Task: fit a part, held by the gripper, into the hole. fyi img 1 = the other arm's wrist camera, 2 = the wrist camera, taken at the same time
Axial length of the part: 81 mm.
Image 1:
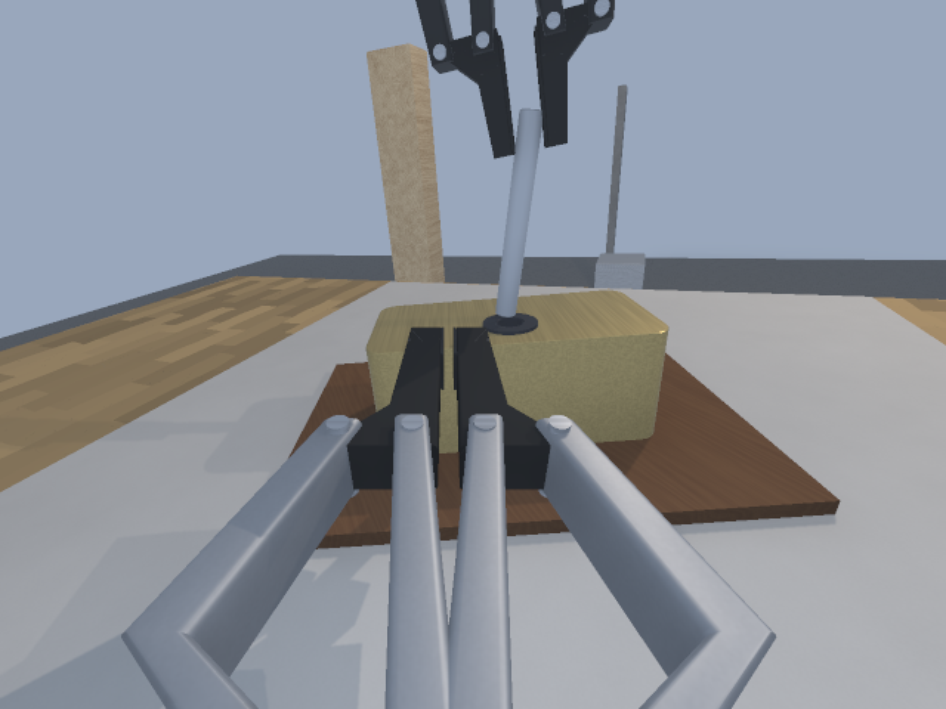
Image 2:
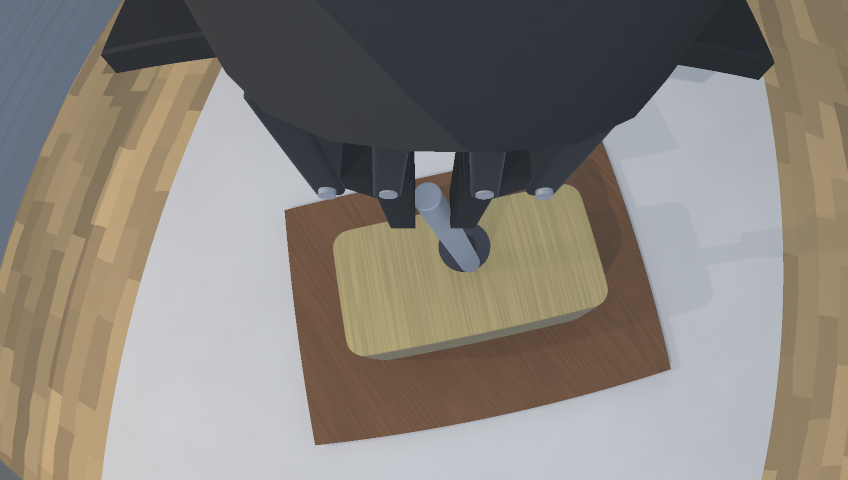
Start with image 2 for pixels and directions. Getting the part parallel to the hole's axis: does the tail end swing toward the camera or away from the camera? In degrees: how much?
toward, 1 degree

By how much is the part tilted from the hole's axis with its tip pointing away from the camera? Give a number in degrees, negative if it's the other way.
-1

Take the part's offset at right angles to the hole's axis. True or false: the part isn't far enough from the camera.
True

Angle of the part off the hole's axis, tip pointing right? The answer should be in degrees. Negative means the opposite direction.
8

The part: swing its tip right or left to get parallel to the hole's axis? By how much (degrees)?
left, 8 degrees
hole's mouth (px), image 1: x=510, y=321
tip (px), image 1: x=505, y=313
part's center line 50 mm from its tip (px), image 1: x=520, y=197
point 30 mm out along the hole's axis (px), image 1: x=508, y=252
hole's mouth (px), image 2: x=464, y=245
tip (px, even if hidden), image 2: x=470, y=263
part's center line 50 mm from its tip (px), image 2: x=447, y=228
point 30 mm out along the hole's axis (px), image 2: x=462, y=225
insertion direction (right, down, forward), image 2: [0.12, 0.29, 0.95]
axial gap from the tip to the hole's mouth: 1 mm
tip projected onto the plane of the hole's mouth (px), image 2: x=470, y=263
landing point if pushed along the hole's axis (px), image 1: x=505, y=315
